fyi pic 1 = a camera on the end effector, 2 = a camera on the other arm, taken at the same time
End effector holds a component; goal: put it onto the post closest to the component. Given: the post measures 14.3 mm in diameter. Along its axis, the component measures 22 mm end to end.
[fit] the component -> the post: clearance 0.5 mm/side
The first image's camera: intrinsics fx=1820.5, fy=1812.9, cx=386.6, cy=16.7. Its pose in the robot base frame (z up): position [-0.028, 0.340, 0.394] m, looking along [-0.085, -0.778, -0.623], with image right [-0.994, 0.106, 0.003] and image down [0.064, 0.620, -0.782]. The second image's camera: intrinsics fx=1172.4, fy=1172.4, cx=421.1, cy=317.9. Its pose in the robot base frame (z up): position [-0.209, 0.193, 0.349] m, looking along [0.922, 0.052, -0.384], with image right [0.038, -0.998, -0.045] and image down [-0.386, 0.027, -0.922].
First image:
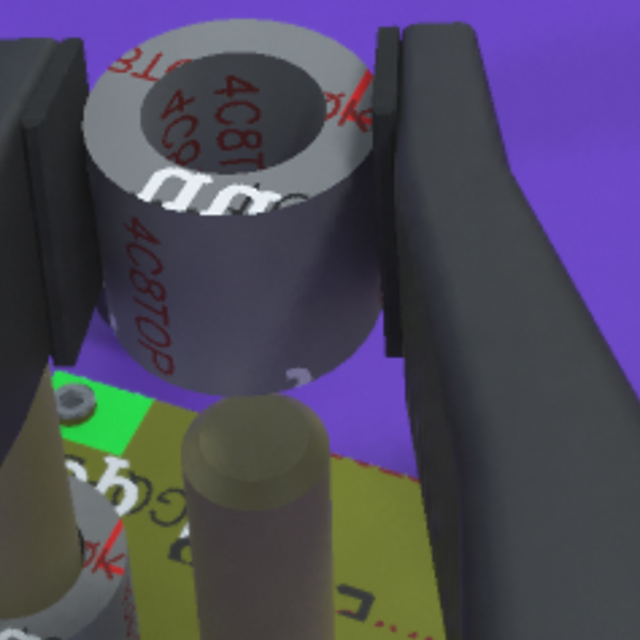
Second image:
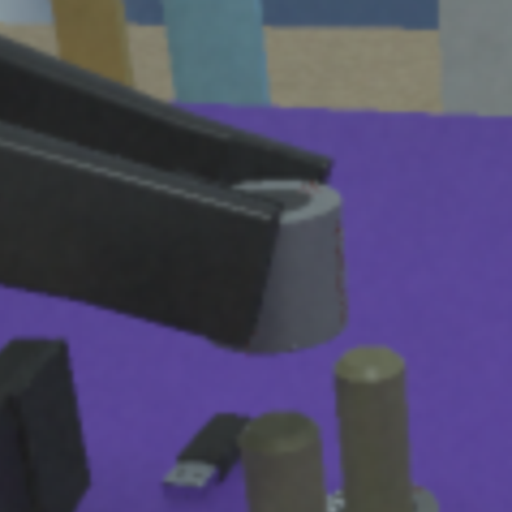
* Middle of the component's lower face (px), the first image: [246, 292]
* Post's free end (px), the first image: [254, 436]
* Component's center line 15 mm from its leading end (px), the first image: [237, 169]
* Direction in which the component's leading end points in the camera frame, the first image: [0.00, 0.79, 0.62]
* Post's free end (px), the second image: [278, 423]
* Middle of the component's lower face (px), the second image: [275, 325]
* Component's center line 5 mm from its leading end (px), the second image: [273, 297]
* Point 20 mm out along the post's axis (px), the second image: [267, 317]
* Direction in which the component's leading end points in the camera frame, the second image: [0.04, 0.92, 0.38]
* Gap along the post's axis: 18.7 mm
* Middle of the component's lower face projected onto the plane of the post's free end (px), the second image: [285, 423]
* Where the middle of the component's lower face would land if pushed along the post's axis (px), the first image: [255, 425]

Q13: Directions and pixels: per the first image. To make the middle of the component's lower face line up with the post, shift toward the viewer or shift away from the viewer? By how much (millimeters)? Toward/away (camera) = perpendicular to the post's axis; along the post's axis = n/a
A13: 1.3 mm toward

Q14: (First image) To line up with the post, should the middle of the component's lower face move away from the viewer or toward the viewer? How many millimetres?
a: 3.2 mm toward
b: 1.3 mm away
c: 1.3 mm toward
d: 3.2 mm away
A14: c

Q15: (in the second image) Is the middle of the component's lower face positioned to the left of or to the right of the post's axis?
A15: Right

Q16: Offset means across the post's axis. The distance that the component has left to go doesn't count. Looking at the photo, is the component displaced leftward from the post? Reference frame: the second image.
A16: No
